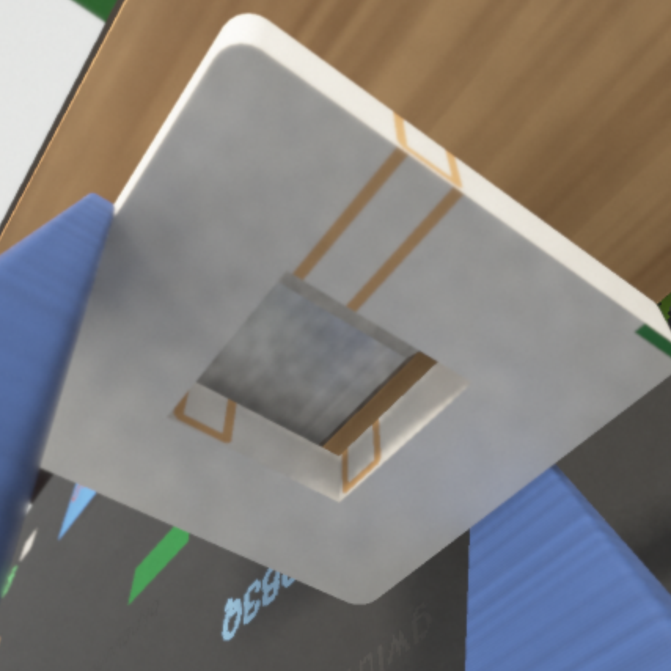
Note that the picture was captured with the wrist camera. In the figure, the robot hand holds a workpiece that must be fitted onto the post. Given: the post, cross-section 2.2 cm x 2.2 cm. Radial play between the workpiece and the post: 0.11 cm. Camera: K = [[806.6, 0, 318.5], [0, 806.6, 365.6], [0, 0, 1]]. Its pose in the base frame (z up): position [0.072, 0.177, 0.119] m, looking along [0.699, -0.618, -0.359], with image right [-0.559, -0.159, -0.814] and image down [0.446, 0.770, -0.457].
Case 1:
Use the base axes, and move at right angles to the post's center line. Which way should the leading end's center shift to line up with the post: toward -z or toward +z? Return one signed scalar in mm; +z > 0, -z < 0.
0
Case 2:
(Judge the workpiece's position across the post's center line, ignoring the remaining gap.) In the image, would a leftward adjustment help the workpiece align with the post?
Yes
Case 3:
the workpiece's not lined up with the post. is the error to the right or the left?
to the right
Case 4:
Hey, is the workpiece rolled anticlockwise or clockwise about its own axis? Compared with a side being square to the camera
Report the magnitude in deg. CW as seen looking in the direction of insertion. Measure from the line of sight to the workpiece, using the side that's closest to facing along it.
Clockwise, 34.2°
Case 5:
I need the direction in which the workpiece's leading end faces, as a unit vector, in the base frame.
[0.25, -0.97, 0.00]
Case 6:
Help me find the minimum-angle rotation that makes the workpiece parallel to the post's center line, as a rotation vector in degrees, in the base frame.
[0, 0, 0]
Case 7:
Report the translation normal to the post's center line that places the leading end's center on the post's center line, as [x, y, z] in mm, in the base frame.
[4.2, 1.1, 0.2]
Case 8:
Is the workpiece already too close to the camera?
Yes
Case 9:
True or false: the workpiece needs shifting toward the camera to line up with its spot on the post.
False
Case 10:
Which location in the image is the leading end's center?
(317, 355)
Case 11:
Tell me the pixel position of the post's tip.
(295, 371)
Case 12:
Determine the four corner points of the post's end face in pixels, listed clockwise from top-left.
(273, 279), (406, 358), (314, 449), (188, 384)
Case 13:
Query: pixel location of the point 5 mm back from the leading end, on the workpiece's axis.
(316, 383)
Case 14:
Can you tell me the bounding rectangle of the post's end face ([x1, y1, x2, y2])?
[188, 279, 406, 449]
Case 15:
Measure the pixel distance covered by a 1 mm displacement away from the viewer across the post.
6.3
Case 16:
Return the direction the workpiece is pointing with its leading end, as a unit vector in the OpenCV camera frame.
[0.02, -0.63, 0.77]
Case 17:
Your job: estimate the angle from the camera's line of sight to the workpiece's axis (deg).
38.7°
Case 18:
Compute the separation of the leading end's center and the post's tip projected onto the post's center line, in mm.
1 mm
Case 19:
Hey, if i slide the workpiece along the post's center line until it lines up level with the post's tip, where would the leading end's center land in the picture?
(317, 349)
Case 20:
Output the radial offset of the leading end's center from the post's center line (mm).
4 mm
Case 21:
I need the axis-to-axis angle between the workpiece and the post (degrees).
0.0°
